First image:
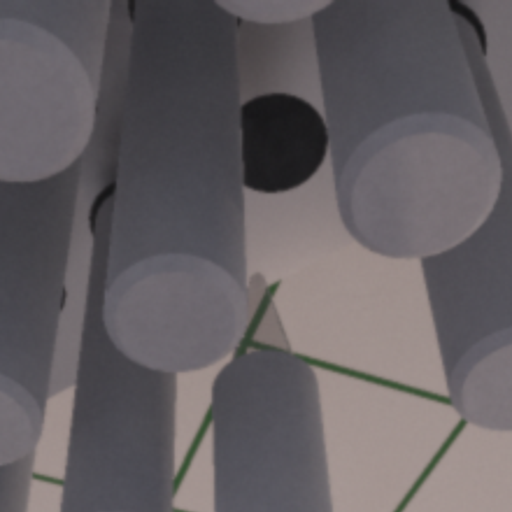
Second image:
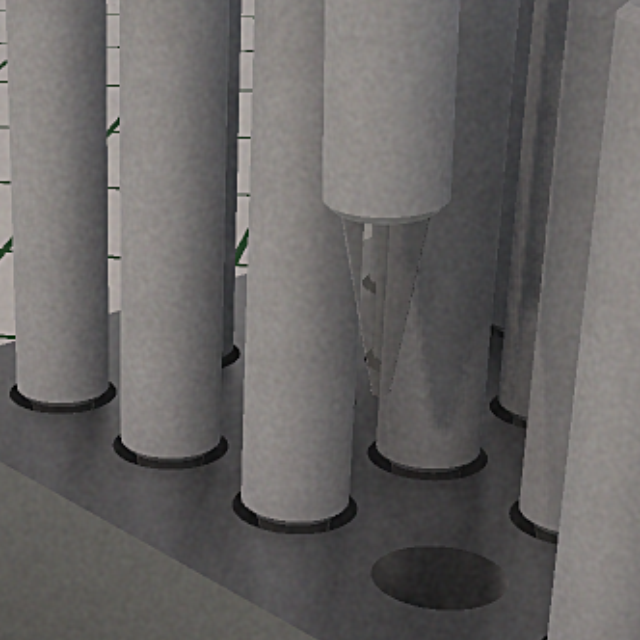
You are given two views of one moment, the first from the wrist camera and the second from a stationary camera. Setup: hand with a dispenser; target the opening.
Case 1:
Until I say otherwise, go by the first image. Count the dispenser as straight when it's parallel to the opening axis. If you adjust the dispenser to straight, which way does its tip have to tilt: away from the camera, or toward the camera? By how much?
Away from the camera, 2 degrees
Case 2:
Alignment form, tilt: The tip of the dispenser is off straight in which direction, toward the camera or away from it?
The tip is off straight by 2° toward the camera.
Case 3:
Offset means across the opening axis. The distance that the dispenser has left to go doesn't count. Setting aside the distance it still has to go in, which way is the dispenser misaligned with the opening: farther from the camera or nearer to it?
Farther
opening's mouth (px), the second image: x=439, y=577
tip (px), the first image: x=257, y=278
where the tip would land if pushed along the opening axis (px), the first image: x=253, y=191
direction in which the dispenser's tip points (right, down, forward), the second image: [0.07, 0.89, 0.44]
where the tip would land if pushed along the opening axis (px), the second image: x=369, y=569
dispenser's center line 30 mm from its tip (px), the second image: x=389, y=104
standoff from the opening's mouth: 20 mm
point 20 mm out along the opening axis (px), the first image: x=280, y=229
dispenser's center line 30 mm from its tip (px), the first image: x=268, y=449
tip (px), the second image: x=380, y=393
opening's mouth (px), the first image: x=274, y=144
